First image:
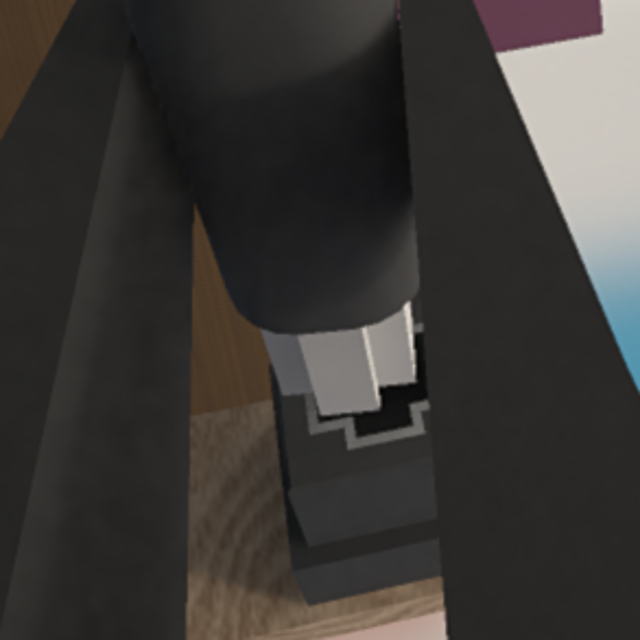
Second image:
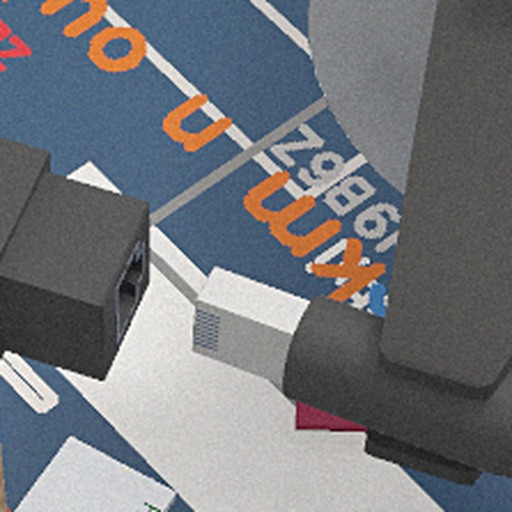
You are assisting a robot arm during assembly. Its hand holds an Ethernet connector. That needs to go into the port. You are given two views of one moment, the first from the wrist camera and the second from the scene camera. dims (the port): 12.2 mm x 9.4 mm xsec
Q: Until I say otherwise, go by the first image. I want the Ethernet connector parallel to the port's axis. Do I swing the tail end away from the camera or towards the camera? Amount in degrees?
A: 3.3 deg towards
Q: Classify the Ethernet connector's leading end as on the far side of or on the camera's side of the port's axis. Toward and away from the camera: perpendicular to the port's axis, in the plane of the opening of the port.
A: Camera's side
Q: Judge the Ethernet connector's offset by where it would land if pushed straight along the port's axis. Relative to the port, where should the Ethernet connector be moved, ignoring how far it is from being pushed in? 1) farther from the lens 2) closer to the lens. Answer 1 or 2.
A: 1
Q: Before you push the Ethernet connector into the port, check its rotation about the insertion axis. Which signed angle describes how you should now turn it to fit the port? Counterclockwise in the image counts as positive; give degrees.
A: +6.9°
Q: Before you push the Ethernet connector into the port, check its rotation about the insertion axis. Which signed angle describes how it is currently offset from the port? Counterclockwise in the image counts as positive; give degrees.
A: -6.9°
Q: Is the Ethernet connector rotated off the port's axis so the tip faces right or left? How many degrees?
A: 0.4 deg right
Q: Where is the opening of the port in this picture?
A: [374, 375]
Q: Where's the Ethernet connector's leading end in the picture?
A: [348, 355]
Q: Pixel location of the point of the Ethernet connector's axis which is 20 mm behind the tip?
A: [318, 228]
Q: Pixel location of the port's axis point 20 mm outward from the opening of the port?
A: [355, 275]
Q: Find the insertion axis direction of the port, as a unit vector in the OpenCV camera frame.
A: [0.03, 0.64, 0.77]
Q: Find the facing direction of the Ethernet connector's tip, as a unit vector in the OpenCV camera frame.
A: [0.05, 0.68, 0.73]
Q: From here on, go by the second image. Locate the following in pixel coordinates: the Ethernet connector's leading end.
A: [202, 308]
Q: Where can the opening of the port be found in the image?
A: [127, 293]
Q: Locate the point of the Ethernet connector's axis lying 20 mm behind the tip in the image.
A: [332, 356]
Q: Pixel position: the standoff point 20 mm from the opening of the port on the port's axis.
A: [260, 334]
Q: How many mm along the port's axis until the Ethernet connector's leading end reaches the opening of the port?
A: 10 mm
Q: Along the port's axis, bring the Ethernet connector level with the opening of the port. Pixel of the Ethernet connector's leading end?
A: [133, 287]
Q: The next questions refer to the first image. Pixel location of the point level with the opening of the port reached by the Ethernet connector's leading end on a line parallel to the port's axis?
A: [359, 403]
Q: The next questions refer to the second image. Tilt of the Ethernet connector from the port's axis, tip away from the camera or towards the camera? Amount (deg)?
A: 1.3 deg away
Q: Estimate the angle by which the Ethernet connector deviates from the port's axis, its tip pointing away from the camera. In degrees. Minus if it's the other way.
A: +1.3
